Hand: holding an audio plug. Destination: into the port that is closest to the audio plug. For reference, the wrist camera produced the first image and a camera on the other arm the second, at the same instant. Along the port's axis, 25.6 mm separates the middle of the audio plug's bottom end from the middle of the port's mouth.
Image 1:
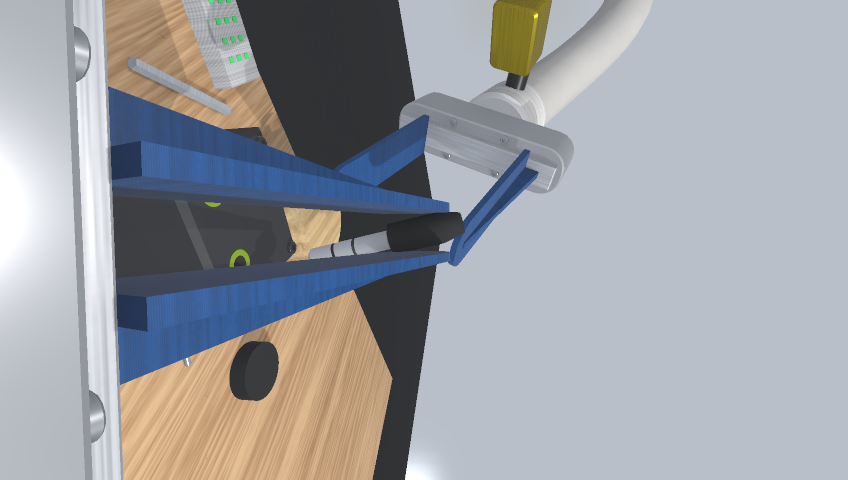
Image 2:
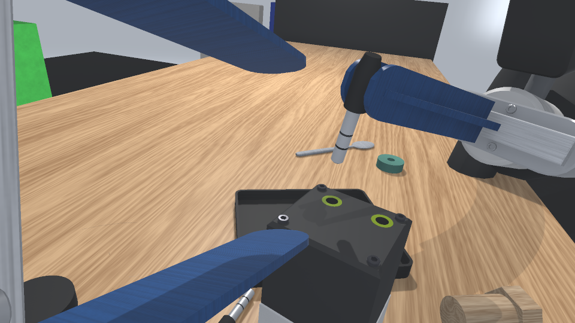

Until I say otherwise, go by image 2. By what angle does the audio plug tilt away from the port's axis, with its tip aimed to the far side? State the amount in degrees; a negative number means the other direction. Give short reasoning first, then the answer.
If it were straight, the audio plug would be seen about 65° from end-on
It's seen about 57° from end-on
Its tail end leans 65 - 57 = 8° to the near side, so its tip points to the far side
Answer: 8
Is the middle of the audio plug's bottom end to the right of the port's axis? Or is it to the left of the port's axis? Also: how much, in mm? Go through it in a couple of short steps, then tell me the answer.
Tip at (336, 161), port at (331, 200)
Gap along the axis ≈ 25.6 mm
Pushed straight in, it lands at (329, 204)
Its miss has a component of 2.2 px left
Scale that way ≈ 1.89 px/mm
Offset = 2.2 / 1.89 = 1.2 mm
Answer: 1.2 mm left
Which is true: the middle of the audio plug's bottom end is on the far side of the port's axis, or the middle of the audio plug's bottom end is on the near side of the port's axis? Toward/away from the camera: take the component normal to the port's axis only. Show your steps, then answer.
Image 2: tip at (336, 161), port at (331, 200)
Image 1: tip at (311, 257), port at (240, 264)
Let g be the gap along the axis, d the offset away from image 2's camera, and s the offset to the right in image 2
s ≈ -1.1 mm
In image 2 it looks 19.8 mm out along the axis: 0.85 g + 0.52 d = 19.8
In image 1 it looks 22.6 mm out along the axis: 0.8 g - 0.36 d - 0.47 s = 22.6
Solving: g = 25.8 mm, d = -4.1 mm
Answer: Near side
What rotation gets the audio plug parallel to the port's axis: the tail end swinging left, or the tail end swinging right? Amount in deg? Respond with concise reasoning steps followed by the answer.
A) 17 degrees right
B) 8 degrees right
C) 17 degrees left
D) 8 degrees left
Tip at (336, 161)
50 mm back along its center line: (369, 65)
If it were straight, that would be at (354, 57)
The difference has a component of 16.4 px right
At about 2.4 px/mm, that's 16.4 / 2.4 = 6.8 mm
Its tail end leans asin(6.8 / 50) = 8° that way, so its tip points left
Answer: D
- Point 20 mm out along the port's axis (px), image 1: (291, 264)
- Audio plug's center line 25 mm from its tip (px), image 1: (378, 242)
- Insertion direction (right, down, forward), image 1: [-0.98, 0.01, 0.19]
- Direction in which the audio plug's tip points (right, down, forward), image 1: [-0.96, 0.22, 0.19]
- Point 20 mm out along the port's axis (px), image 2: (337, 168)
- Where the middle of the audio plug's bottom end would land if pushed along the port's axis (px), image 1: (246, 258)
